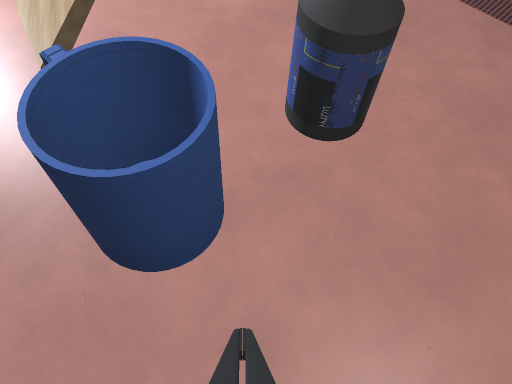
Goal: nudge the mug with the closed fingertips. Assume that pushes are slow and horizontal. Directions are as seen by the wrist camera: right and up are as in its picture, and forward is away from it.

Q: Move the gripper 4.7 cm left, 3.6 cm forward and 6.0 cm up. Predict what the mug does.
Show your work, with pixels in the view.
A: The push goes from [242, 332] to [159, 200].
In the view, it goes mostly up.
The center of mass is at [139, 166].
The push's line passes through the center of mass.
Pushing up, through the center of mass, slides it with almost no turn.
Answer: It slides along with almost no turn.
